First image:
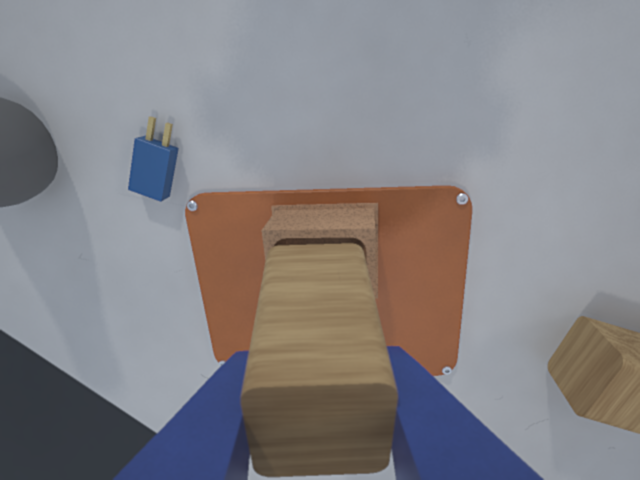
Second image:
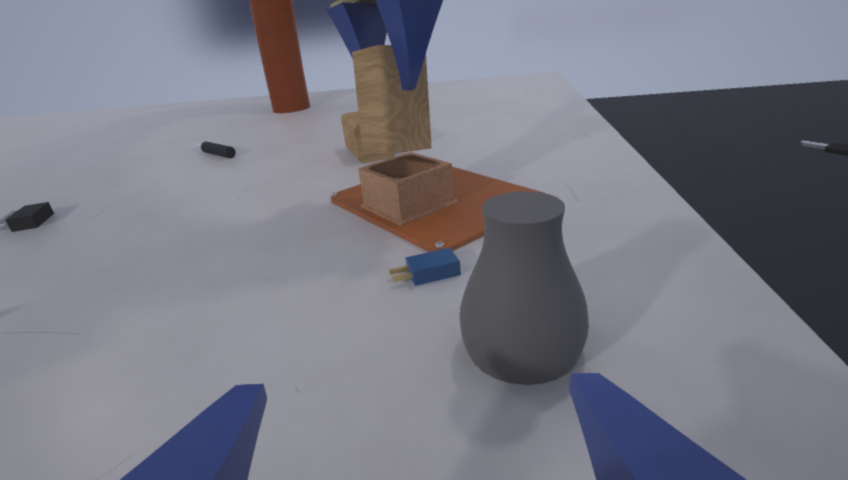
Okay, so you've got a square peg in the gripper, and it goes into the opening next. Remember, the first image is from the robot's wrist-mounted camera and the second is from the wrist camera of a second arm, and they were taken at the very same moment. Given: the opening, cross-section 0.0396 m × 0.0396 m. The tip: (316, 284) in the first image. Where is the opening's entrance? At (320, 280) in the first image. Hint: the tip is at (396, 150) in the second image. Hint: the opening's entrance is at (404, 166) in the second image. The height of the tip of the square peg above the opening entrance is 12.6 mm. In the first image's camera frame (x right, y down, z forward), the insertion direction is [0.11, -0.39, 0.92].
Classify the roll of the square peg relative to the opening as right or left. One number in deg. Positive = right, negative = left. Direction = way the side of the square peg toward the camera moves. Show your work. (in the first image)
Across its tip, its midline runs from (269, 286) to (362, 283)
Matched to the opening, that would run from (269, 287) to (362, 281)
So it's rolled about 3° right
Answer: 3
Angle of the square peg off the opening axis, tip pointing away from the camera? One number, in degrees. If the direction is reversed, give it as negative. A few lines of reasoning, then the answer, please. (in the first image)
If it were straight, the square peg would be seen about 30° from end-on
It's seen about 36° from end-on
Its tail end leans 36 - 30 = 6° away from the camera, so its tip points toward the camera
Answer: -6
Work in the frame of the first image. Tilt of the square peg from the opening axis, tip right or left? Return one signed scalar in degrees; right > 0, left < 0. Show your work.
Tip at (316, 284)
50 mm back along its center line: (319, 389)
If it were straight, that would be at (294, 372)
The difference has a component of 28.1 px right
At about 3.58 px/mm, that's 28.1 / 3.58 = 7.8 mm
Its tail end leans asin(7.8 / 50) = 9° that way, so its tip points left
Answer: -9
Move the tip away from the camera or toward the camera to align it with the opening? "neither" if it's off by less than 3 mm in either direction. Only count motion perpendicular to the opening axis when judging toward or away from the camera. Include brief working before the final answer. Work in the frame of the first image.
The first image: tip at (316, 284), opening at (320, 280)
The second image: tip at (396, 150), opening at (404, 166)
Let g be the gap along the axis, d the offset away from the first image's camera, and s the offset to the right in the first image
s ≈ -1.4 mm
In the first image it looks 2.1 mm out along the axis: 0.49 g + 0.87 d + 0.01 s = 2.1
In the second image it looks 11.2 mm out along the axis: 0.95 g + 0.1 d + 0.29 s = 11.2
Solving: g = 12.7 mm, d = -4.7 mm
Answer: away
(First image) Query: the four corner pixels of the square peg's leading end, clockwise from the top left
(265, 245), (364, 243), (360, 318), (273, 321)
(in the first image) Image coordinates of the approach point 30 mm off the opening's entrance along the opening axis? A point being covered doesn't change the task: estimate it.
(311, 319)
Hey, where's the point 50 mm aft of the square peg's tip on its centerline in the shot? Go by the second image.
(390, 71)
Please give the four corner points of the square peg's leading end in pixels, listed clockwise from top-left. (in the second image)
(359, 151), (404, 146), (434, 148), (387, 154)
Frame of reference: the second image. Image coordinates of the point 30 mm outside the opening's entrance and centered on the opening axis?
(399, 122)
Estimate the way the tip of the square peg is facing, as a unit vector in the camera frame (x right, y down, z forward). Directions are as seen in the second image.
[0.07, 0.95, 0.29]
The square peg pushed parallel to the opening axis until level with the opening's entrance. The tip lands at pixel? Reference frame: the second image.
(398, 167)
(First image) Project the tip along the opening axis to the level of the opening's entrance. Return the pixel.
(319, 270)
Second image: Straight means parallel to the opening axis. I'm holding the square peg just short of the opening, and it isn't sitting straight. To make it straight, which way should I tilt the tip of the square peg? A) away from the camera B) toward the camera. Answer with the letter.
A
